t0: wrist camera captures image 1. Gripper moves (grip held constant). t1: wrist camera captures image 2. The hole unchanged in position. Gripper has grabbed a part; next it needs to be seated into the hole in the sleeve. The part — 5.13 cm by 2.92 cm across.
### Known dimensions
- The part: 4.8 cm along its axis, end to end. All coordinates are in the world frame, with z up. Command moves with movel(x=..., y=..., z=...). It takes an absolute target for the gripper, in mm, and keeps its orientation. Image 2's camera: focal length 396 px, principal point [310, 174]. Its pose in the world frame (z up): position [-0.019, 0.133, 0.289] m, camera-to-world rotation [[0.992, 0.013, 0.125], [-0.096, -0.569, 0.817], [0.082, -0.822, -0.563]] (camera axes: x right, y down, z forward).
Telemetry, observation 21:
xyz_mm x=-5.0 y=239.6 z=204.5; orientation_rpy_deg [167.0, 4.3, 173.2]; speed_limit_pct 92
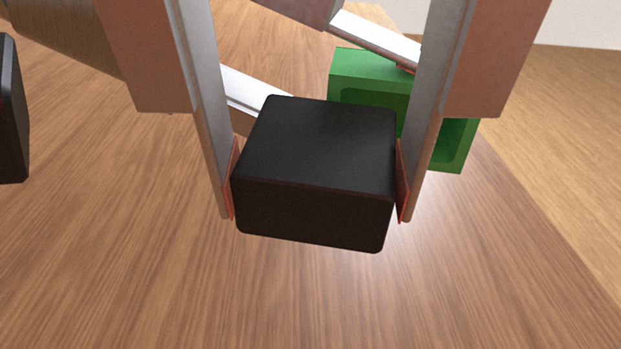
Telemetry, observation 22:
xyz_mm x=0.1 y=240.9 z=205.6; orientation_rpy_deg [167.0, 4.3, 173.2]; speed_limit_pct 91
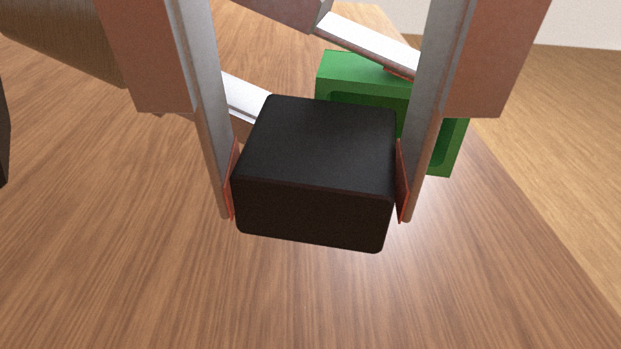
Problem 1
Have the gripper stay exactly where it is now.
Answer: movel(x=0.1, y=240.9, z=205.6)
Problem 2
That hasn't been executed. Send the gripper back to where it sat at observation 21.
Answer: movel(x=-5.0, y=239.6, z=204.5)
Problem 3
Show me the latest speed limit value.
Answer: 91%
